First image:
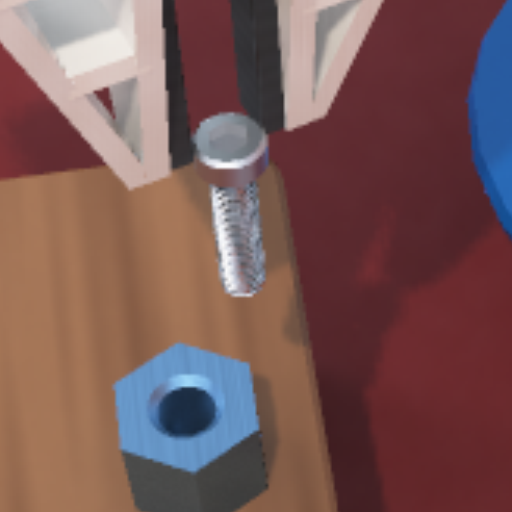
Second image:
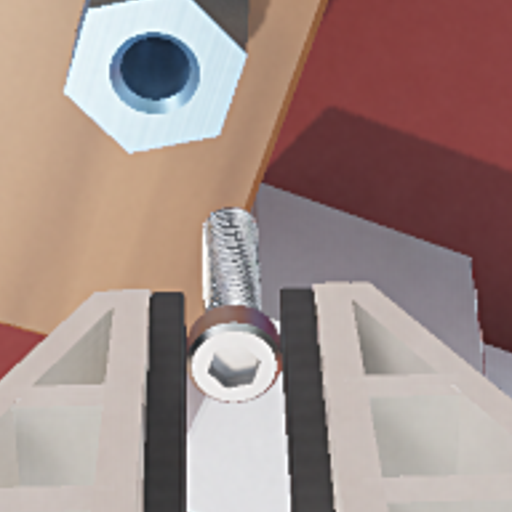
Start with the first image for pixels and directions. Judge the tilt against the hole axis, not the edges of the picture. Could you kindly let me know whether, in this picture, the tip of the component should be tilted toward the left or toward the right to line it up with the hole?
The tip should be tilted toward the right.
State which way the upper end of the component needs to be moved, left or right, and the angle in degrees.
Left, 2 degrees
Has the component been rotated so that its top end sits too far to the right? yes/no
yes
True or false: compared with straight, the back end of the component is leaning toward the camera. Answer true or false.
false
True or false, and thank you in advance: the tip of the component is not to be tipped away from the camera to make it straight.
False
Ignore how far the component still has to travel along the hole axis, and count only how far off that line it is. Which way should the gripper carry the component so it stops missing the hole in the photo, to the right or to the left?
It should carry it to the left.
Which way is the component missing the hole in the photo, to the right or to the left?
It's missing it to the right.
